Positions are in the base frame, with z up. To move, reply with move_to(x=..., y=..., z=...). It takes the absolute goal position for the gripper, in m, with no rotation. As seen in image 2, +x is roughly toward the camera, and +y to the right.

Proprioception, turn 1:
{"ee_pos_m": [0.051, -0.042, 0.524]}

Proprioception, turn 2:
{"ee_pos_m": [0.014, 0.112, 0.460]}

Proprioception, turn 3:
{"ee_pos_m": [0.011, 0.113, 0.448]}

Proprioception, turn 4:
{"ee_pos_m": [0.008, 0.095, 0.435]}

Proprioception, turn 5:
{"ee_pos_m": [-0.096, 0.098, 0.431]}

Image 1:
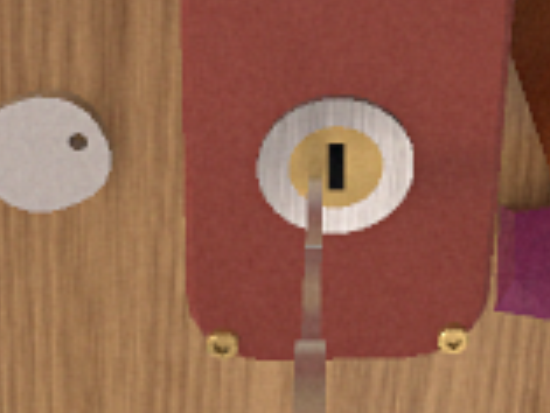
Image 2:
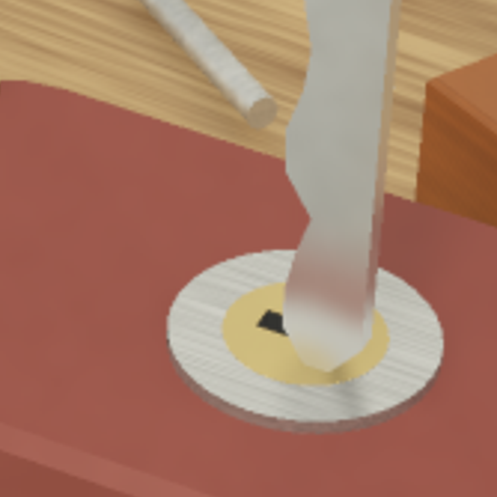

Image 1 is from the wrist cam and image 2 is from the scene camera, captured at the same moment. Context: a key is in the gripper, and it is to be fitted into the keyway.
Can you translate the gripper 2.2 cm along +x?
move_to(x=-0.074, y=0.098, z=0.431)
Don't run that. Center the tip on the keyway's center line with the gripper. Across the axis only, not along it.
move_to(x=-0.099, y=0.096, z=0.431)
